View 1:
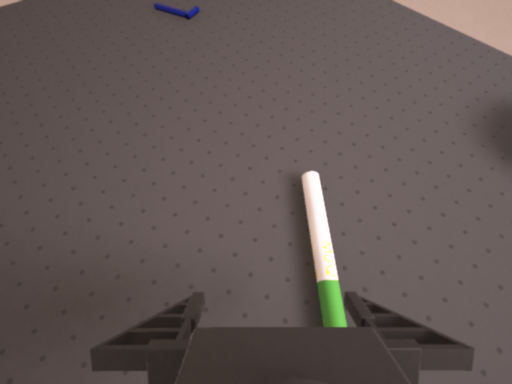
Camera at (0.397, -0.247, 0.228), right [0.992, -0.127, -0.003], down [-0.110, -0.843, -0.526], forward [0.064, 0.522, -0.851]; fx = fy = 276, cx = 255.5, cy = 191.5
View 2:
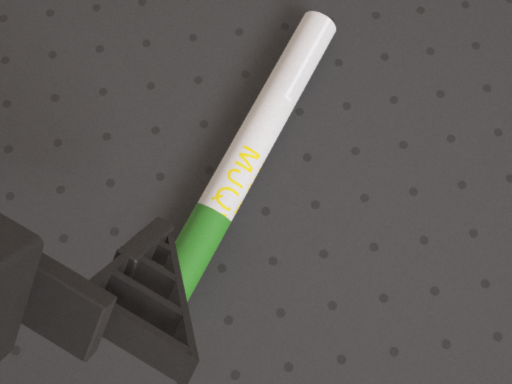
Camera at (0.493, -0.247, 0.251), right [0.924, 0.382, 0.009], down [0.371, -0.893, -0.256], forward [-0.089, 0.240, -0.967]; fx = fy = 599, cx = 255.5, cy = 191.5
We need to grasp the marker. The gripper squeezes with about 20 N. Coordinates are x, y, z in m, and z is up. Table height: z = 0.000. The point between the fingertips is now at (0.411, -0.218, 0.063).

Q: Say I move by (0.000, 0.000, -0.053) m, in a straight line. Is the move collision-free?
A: No.
